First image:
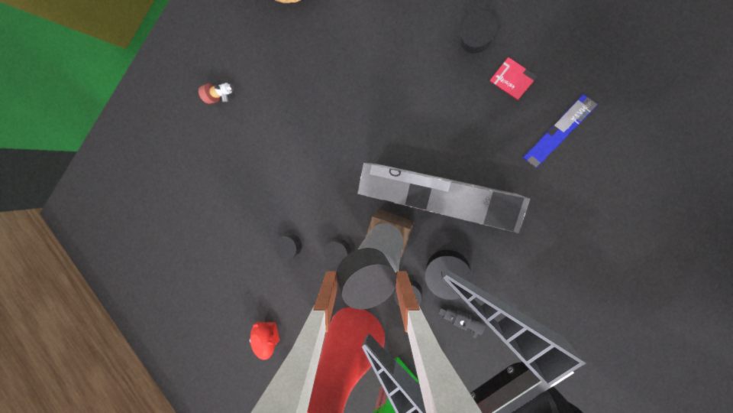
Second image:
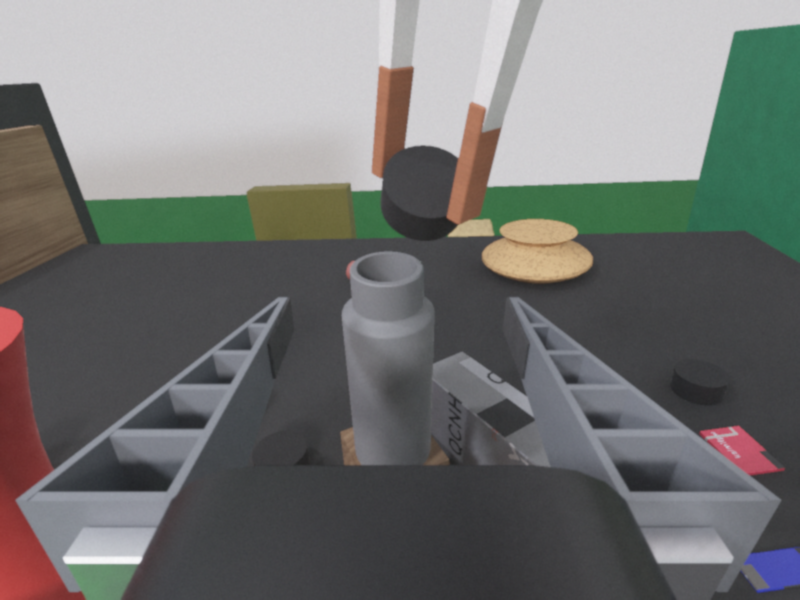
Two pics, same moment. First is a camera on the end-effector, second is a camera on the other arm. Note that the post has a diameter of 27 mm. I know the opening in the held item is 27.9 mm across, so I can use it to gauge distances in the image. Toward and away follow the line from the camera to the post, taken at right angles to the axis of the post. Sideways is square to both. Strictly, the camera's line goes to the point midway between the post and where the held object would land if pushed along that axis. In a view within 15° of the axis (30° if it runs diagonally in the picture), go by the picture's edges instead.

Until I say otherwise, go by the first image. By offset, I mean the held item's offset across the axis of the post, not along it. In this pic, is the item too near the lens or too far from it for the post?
Too near
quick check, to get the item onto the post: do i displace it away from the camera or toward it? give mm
away from the camera, 16.7 mm
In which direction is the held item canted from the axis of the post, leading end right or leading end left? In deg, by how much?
33° left
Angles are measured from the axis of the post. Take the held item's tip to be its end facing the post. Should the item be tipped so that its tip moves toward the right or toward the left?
Its tip should move toward the right.
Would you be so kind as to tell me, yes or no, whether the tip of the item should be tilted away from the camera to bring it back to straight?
Yes
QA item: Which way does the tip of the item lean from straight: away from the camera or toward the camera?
The tip leans 7° toward the camera.
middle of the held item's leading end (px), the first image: (362, 269)
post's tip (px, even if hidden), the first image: (367, 284)
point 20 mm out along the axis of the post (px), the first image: (361, 300)
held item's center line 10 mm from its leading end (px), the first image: (367, 281)
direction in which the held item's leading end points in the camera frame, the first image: [-0.31, -0.45, 0.84]
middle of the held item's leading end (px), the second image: (421, 205)
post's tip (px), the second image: (386, 267)
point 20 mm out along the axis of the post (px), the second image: (384, 215)
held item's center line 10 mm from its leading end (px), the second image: (425, 188)
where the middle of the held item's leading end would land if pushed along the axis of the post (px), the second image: (421, 252)
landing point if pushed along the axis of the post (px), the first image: (368, 257)
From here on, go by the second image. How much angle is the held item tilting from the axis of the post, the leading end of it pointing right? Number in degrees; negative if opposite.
-6
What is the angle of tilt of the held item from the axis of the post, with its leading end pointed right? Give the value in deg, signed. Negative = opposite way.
-6
